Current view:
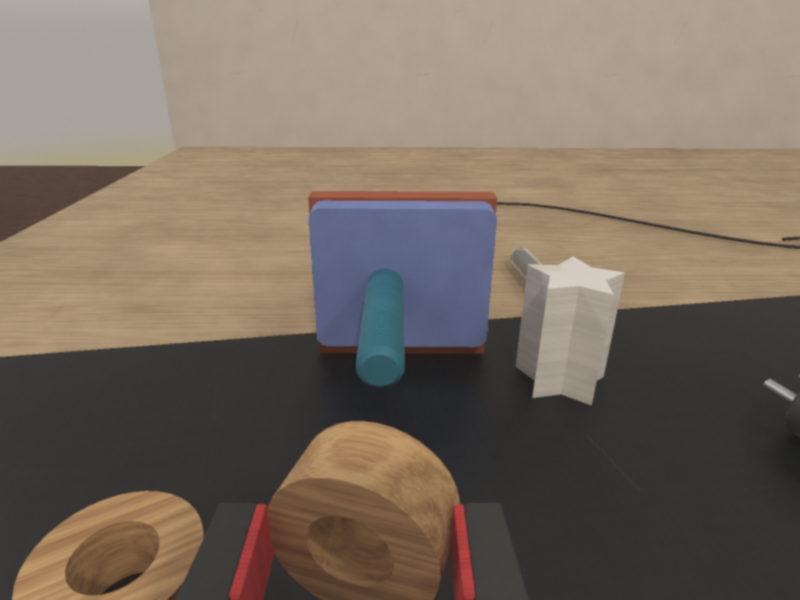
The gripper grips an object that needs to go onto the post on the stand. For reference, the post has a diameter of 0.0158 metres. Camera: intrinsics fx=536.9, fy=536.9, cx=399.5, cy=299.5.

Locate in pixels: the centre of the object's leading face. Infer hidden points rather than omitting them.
(379, 488)
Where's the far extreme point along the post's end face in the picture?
(379, 385)
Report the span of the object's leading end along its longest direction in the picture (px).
165
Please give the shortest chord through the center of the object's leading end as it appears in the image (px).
115
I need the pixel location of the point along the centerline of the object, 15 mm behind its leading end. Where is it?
(357, 533)
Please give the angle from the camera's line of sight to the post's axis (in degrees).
34
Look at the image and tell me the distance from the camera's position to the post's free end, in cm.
17.4 cm
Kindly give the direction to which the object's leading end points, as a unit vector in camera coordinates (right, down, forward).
[0.30, -0.41, 0.86]
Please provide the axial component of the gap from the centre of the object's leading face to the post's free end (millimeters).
40.7
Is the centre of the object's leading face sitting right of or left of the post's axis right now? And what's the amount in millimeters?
1.5 mm right
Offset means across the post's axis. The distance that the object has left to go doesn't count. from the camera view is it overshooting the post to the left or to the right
to the right
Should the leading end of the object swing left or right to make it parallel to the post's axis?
left
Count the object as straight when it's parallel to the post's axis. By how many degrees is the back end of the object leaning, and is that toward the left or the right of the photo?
18°, toward the left.
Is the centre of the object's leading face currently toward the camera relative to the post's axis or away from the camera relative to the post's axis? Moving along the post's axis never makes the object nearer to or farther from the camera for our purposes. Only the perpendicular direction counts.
away
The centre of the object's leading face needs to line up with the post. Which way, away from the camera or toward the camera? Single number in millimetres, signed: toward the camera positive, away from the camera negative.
+9.6
